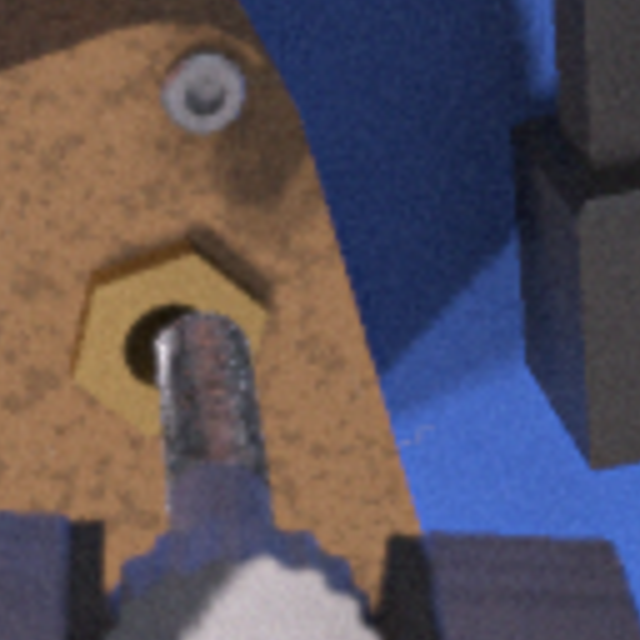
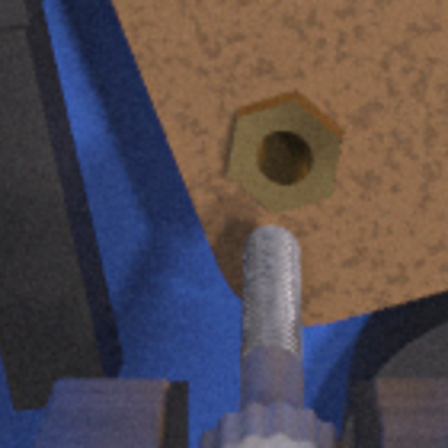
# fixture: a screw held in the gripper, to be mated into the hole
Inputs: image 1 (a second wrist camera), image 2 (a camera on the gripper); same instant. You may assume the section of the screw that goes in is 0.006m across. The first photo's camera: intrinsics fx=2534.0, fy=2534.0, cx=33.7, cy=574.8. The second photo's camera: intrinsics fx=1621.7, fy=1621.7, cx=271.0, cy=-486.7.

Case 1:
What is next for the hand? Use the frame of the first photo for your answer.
Tilt the screw's back end 7 degrees to the right and 3 degrees away from the viewer, pivoting on its tip. Move the screw 1.9 mm to the left and 4.3 mm away from the viewer. Then push it straight in.
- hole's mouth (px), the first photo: (170, 347)
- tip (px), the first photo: (204, 352)
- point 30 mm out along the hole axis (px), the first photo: (254, 582)
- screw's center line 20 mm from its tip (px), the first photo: (220, 510)
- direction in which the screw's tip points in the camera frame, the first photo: [0.01, -0.51, 0.86]
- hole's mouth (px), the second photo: (284, 157)
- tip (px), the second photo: (271, 250)
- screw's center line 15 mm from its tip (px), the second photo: (271, 341)
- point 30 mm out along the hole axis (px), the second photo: (245, 323)
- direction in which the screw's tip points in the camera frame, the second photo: [0.00, -0.13, 0.99]
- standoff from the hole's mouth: 10.3 mm
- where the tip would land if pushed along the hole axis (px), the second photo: (283, 197)
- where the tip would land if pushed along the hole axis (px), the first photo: (177, 282)
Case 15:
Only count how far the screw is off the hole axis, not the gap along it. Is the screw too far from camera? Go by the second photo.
Yes
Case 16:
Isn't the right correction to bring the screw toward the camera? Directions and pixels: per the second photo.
Yes
